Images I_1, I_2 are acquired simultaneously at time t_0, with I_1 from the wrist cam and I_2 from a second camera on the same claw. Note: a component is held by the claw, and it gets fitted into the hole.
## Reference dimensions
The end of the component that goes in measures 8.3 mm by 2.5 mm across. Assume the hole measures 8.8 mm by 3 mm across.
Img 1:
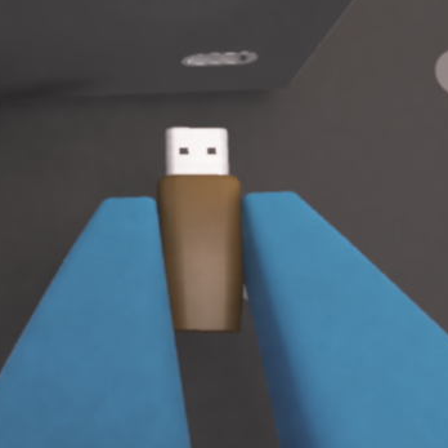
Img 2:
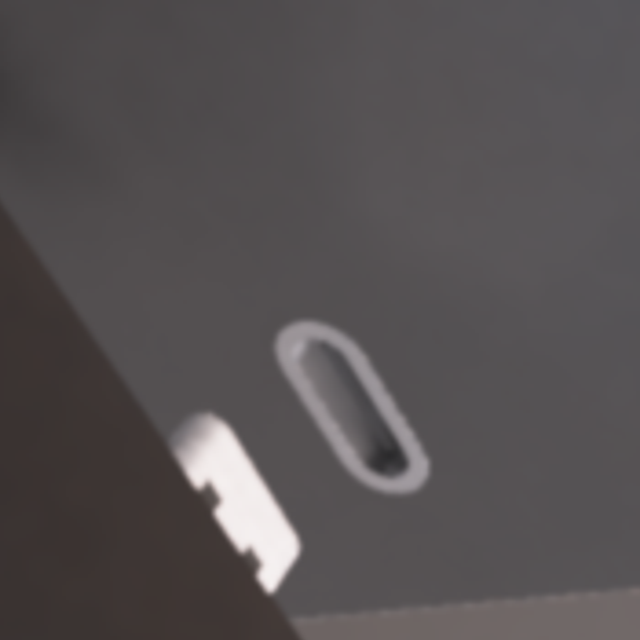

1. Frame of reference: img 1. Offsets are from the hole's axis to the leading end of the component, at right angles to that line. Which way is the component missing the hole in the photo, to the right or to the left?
It's missing it to the left.
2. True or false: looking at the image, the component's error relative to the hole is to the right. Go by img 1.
False
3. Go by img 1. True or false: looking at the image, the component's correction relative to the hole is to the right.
True
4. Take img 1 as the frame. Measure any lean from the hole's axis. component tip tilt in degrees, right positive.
2
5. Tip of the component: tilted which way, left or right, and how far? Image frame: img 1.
2° to the right
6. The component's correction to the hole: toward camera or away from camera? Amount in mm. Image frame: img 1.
Away from camera, 3.0 mm.
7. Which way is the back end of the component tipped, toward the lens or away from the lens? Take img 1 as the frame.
Toward the lens
